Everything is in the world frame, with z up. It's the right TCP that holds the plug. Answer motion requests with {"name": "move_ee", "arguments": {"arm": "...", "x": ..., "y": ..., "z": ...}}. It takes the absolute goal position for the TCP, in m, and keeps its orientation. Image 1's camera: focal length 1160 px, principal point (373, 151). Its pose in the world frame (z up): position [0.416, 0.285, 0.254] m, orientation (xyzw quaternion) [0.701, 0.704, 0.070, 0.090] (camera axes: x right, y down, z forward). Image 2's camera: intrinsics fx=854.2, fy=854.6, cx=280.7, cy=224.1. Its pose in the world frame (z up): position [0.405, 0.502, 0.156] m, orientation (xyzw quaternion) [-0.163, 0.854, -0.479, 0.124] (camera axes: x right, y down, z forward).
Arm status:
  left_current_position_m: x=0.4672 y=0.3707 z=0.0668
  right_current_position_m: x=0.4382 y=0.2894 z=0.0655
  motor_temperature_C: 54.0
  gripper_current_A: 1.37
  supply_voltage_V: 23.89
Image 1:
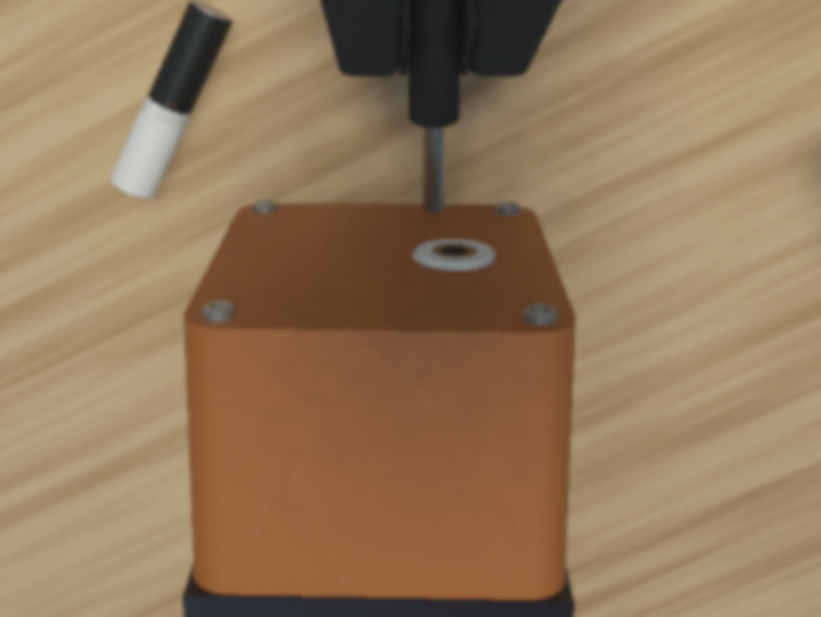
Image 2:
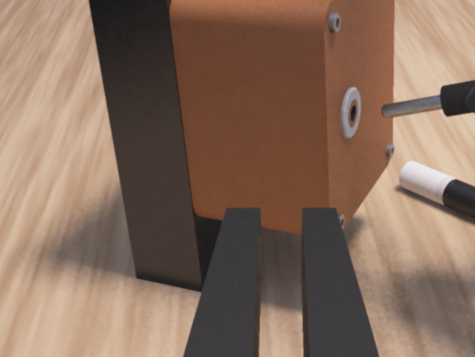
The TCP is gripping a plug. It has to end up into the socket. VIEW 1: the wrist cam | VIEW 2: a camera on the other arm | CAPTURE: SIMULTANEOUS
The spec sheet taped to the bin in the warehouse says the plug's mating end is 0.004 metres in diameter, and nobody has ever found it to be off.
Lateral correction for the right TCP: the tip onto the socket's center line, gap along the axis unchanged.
{"name": "move_ee", "arguments": {"arm": "right", "x": 0.4382, "y": 0.2931, "z": 0.0657}}

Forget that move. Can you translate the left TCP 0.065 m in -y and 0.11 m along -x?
{"name": "move_ee", "arguments": {"arm": "left", "x": 0.3572, "y": 0.3057, "z": 0.0668}}

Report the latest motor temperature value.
54.0 C
